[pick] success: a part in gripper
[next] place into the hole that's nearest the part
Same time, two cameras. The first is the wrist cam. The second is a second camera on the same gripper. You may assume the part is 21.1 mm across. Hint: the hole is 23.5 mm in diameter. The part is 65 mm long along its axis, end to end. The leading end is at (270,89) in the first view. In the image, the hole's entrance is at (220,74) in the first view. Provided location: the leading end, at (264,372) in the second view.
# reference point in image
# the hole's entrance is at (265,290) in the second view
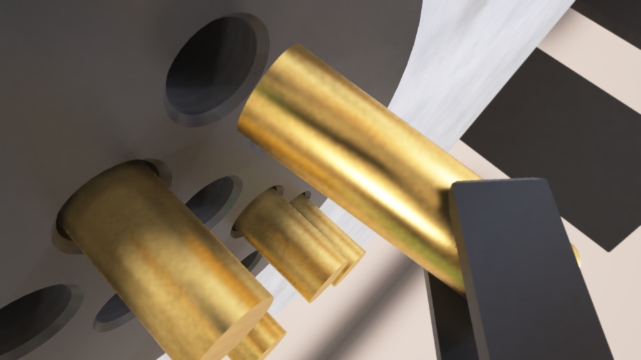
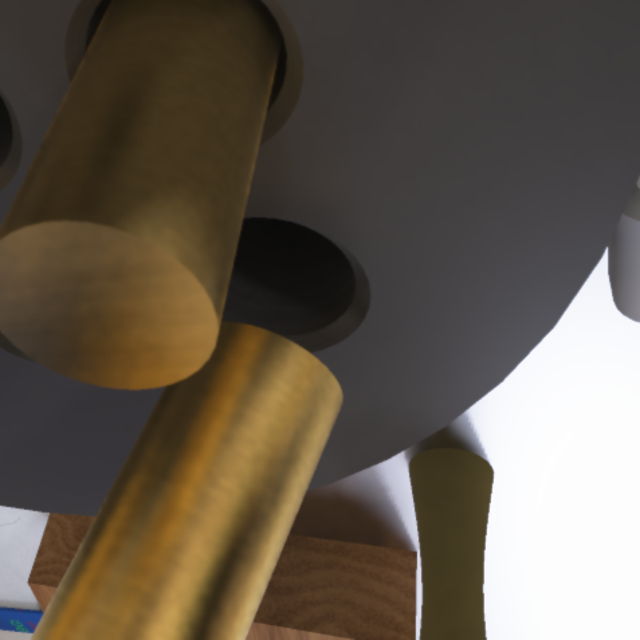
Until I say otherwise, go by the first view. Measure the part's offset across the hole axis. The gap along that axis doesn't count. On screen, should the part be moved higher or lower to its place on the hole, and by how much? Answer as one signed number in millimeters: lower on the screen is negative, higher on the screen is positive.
-4.2 mm

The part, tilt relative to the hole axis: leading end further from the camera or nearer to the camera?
nearer

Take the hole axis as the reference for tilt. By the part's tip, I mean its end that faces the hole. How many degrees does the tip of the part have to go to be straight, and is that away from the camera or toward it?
16°, away from the camera

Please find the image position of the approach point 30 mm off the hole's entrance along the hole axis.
(325,165)

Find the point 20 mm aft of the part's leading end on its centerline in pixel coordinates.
(351,149)

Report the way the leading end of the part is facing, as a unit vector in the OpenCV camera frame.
[-0.81, -0.59, 0.00]

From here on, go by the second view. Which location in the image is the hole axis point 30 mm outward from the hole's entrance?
(232,476)

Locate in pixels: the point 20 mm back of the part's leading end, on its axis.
(202,503)

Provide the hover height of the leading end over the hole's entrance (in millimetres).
11.1

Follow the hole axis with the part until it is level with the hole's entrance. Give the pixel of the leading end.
(274,311)

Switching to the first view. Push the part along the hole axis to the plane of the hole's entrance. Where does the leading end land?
(233,58)

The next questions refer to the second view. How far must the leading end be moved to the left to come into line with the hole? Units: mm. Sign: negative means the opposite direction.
+1.6

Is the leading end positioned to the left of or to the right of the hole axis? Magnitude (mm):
1.6 mm right
